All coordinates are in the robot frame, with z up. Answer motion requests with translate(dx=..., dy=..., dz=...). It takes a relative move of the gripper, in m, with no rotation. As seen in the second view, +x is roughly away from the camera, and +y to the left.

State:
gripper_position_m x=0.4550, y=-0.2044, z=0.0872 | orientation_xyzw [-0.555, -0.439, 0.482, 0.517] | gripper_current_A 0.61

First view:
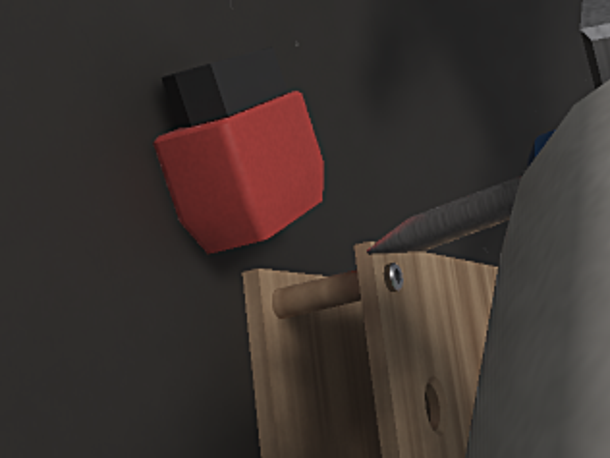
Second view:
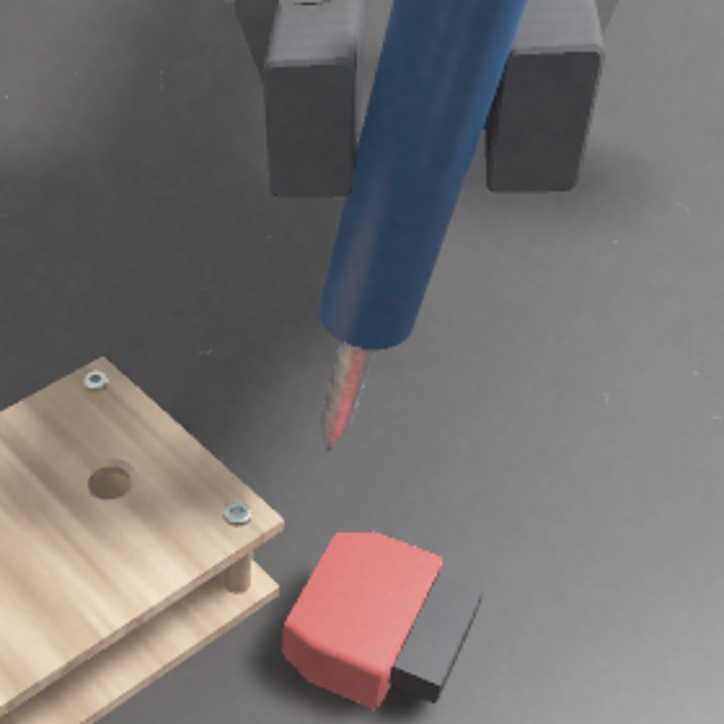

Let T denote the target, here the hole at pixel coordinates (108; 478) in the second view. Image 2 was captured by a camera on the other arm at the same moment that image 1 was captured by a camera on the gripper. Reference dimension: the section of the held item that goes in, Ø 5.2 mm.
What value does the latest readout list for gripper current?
0.61 A

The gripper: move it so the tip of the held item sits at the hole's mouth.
translate(dx=-0.0007, dy=0.0374, dz=-0.0050)
